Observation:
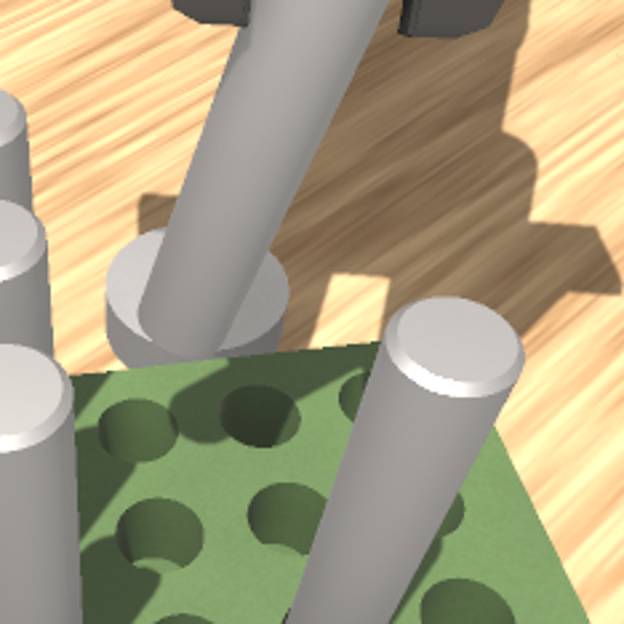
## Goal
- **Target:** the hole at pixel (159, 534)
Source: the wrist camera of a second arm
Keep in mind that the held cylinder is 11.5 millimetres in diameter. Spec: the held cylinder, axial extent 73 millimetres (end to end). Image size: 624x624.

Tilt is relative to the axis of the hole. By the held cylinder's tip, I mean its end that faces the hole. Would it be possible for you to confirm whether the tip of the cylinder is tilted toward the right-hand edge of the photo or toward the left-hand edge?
It is tilted toward the left-hand edge.
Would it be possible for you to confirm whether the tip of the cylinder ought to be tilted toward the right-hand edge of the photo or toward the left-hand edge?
It ought to be tilted toward the right-hand edge.
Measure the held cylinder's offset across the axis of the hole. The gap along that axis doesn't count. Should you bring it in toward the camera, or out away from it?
In toward the camera
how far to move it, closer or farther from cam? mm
closer, 13.3 mm
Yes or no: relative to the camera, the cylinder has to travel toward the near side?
Yes
